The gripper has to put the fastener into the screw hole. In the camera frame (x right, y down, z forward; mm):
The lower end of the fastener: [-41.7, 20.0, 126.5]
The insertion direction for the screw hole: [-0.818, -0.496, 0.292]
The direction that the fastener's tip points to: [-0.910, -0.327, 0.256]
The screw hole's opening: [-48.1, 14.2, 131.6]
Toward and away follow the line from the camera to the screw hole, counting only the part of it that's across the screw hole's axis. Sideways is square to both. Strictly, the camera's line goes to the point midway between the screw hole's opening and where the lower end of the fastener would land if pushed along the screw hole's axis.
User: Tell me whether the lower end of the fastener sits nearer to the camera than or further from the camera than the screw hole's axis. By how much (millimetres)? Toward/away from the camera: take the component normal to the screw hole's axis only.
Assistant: Nearer, 2 mm
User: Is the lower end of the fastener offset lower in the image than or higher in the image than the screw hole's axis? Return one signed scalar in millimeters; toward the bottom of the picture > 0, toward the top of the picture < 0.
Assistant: 2
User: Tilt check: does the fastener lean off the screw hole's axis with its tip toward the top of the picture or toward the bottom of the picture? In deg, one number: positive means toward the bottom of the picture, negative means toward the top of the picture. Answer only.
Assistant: 11
